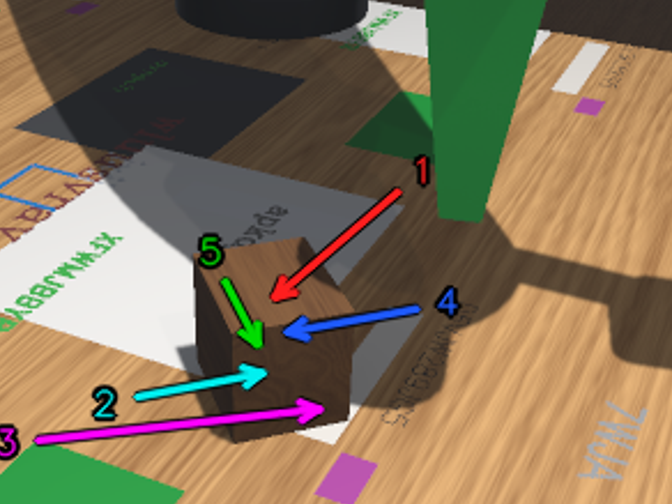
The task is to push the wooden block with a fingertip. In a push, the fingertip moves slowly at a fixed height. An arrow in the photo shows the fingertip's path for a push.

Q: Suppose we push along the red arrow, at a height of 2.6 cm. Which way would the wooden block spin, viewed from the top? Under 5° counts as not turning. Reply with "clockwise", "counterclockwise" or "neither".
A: counterclockwise
